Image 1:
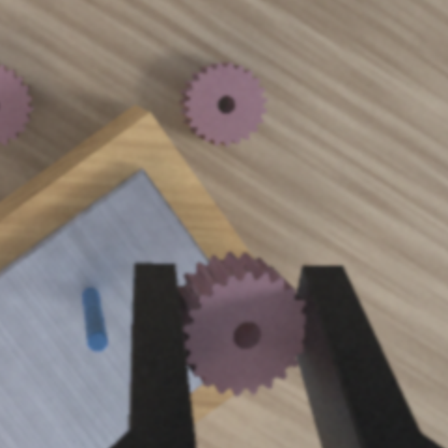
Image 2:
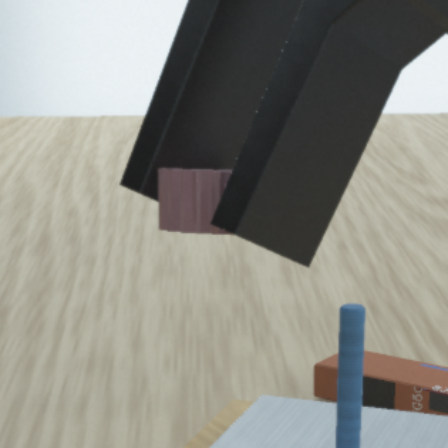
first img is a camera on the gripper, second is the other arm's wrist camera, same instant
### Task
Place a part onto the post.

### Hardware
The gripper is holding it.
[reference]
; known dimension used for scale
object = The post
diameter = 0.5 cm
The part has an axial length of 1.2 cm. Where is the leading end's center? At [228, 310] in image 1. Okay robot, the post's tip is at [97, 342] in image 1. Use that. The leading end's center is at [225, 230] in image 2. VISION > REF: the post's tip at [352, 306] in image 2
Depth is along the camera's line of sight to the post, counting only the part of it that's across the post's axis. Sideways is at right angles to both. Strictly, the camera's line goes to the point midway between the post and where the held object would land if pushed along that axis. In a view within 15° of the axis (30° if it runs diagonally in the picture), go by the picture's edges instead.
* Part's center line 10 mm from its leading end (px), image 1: [244, 331]
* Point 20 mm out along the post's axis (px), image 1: [103, 378]
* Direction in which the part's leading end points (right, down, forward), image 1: [-0.16, -0.20, 0.97]
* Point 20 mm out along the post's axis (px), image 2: [356, 200]
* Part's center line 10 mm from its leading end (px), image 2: [226, 179]
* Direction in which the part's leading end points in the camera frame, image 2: [-0.03, 0.96, 0.27]
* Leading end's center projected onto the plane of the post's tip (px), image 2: [226, 284]
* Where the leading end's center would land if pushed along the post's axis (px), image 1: [217, 294]

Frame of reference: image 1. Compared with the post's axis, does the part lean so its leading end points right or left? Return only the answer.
Left

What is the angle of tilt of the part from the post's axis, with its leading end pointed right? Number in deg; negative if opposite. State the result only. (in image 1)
-3.3

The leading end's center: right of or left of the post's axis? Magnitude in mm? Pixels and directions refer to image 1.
Right, 29.5 mm

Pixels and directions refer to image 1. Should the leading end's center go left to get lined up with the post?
Yes

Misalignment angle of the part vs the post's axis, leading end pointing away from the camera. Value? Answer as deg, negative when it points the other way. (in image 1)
-8.4

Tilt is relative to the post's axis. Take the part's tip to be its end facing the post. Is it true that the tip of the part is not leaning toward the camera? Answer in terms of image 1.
No

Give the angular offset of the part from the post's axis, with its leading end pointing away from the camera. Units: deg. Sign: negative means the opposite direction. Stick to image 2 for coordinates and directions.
-8.8

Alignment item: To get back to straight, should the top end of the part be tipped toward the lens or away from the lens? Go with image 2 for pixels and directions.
The top end should be tipped 8.8° toward the lens.
